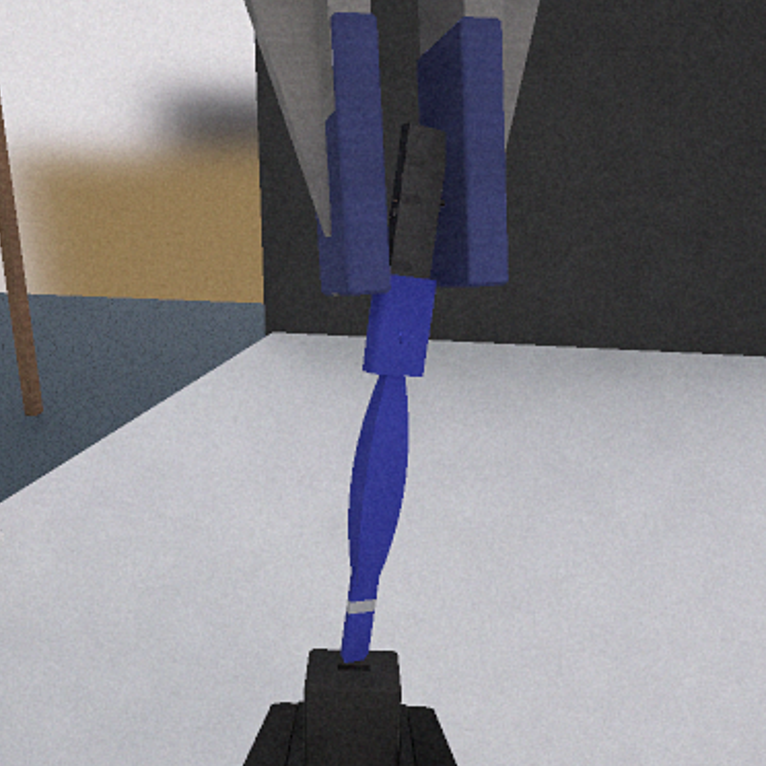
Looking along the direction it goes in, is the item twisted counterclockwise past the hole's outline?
Yes.
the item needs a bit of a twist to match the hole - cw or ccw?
cw
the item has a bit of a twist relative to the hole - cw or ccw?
ccw
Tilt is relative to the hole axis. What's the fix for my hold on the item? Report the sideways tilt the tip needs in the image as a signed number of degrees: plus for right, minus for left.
6°
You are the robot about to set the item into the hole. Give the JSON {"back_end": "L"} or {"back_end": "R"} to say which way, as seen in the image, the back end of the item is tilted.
{"back_end": "R"}
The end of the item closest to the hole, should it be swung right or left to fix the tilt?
It should be swung right.
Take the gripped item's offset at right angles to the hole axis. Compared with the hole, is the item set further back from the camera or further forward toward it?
Further back
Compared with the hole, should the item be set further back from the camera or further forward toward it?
Further forward
